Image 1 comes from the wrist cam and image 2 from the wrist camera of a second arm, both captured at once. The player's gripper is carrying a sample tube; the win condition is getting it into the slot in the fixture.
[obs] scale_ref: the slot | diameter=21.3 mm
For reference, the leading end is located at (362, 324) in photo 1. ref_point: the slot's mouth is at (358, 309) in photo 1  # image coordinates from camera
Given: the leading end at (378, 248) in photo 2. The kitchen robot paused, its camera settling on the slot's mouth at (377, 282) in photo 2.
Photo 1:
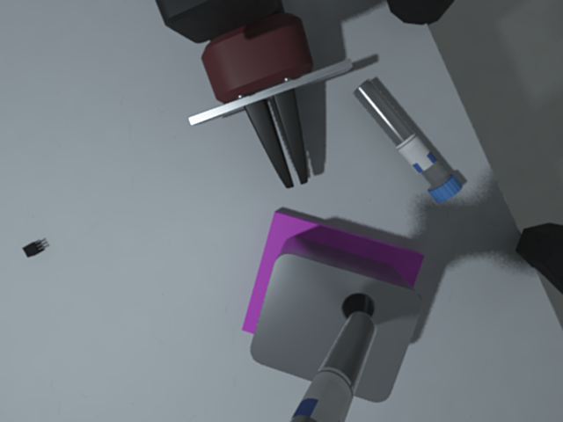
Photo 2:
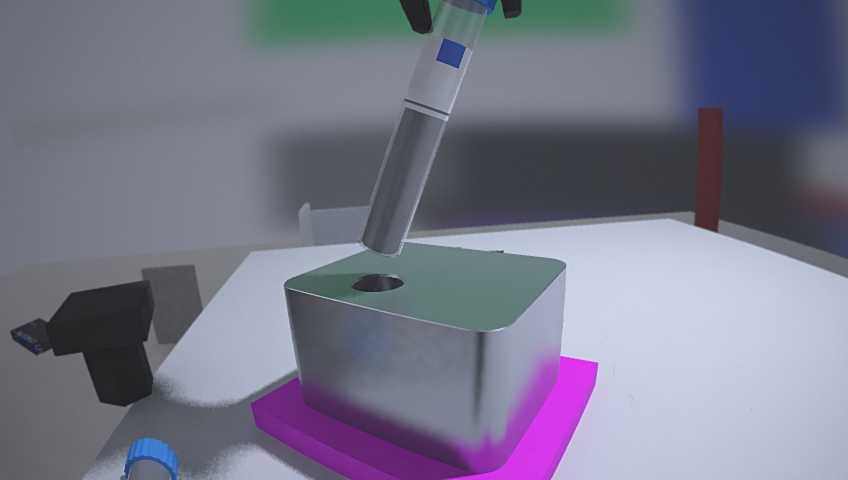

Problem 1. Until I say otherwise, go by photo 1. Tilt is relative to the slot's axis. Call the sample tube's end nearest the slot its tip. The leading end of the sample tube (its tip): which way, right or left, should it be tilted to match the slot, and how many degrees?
Left, 21.5°
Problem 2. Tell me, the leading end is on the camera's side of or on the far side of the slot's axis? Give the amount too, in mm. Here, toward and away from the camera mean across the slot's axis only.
4.1 mm to the far side
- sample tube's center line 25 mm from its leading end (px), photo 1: (352, 346)
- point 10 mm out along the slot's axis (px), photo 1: (361, 315)
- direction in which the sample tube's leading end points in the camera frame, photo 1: [0.47, -0.15, 0.87]
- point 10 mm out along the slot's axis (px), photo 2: (376, 259)
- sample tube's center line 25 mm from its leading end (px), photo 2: (397, 192)
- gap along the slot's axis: 13.5 mm
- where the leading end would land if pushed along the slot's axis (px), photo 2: (380, 279)
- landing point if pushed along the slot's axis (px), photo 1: (359, 314)
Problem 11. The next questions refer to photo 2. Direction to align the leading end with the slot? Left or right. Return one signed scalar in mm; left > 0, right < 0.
1.3
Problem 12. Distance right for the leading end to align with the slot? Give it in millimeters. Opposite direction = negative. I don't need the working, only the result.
-1.3
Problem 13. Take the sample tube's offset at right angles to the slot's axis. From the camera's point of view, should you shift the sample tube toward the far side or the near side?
The near side
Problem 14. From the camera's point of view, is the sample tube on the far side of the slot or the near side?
The far side
